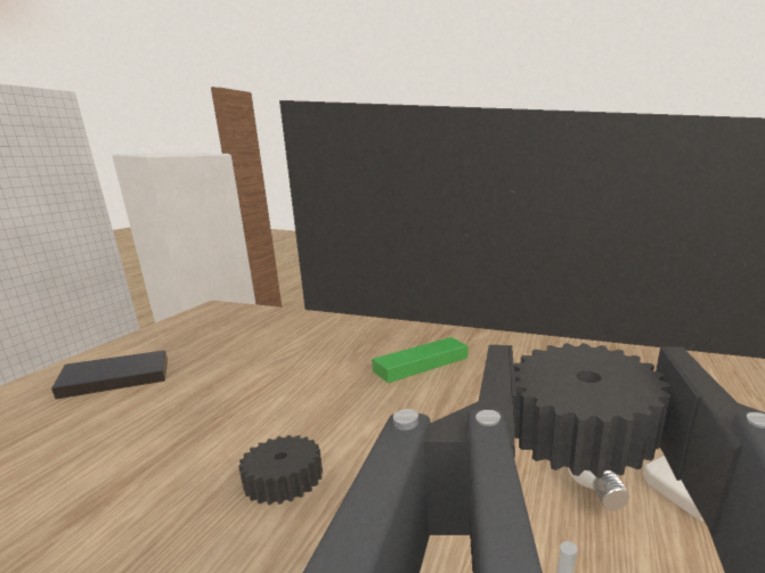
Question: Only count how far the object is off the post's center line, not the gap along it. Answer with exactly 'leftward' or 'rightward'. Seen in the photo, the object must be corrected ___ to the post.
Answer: rightward
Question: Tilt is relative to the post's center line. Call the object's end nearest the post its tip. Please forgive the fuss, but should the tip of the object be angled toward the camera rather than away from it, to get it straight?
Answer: Yes
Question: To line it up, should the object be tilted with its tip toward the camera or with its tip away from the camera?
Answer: Tilt it 2.9° with its tip toward the camera.
